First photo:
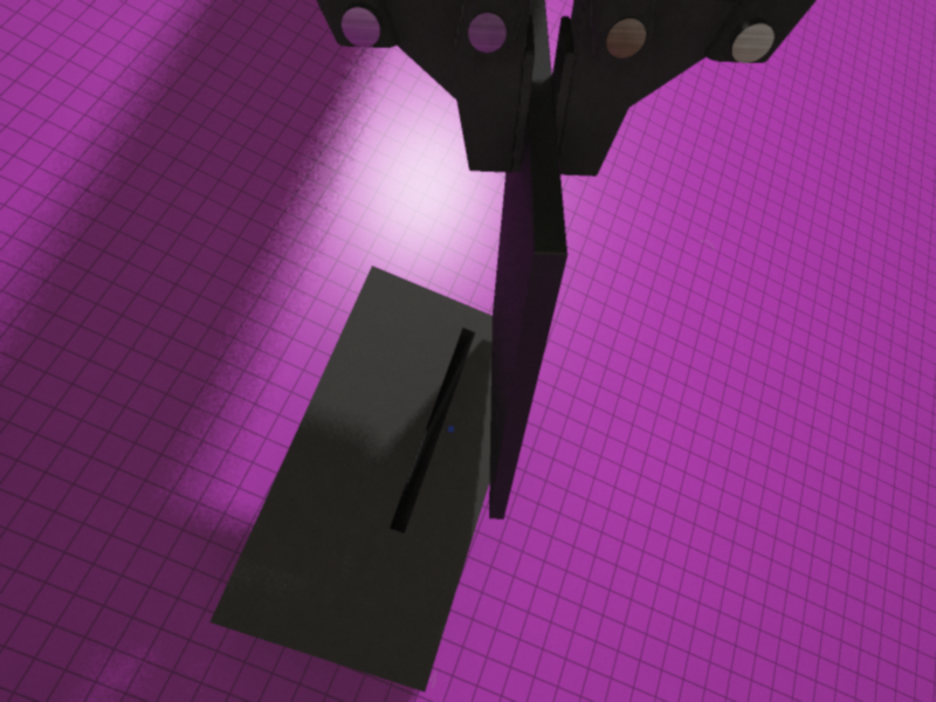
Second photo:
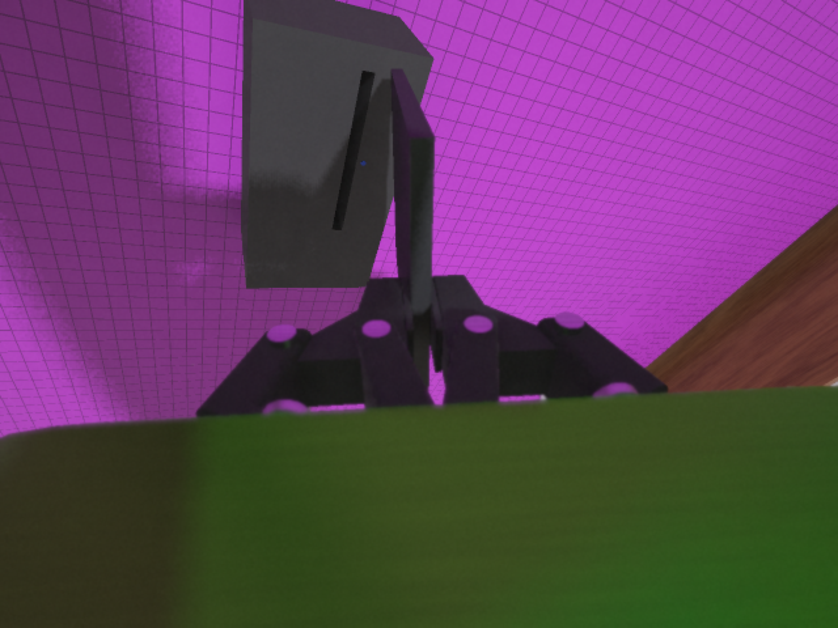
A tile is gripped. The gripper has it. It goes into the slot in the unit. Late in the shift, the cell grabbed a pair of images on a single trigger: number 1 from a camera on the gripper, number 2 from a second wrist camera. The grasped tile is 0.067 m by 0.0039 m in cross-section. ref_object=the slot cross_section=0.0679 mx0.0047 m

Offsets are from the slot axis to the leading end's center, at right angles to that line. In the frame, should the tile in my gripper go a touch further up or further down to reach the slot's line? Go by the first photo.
down

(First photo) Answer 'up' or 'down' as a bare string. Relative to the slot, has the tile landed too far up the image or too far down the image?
up

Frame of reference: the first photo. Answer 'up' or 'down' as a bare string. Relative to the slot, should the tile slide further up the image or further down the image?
down

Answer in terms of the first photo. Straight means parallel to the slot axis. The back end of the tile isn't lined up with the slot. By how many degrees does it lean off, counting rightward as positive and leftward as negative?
-11.9°

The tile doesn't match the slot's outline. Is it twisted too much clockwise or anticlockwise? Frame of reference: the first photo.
anticlockwise

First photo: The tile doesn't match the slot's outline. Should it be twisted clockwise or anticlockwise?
clockwise

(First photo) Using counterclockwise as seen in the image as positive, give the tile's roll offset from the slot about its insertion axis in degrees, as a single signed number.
14.4

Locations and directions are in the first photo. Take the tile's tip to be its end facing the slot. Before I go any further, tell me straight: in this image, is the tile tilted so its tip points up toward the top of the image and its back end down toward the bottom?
No

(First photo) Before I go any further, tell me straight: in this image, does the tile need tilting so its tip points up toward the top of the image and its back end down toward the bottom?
Yes

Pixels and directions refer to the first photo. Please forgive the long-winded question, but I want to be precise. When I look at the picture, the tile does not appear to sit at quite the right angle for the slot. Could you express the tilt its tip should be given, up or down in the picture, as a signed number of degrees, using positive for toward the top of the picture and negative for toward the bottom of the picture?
+16.6°

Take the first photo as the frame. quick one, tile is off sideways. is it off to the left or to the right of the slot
to the right

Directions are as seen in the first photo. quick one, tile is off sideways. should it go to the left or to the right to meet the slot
to the left
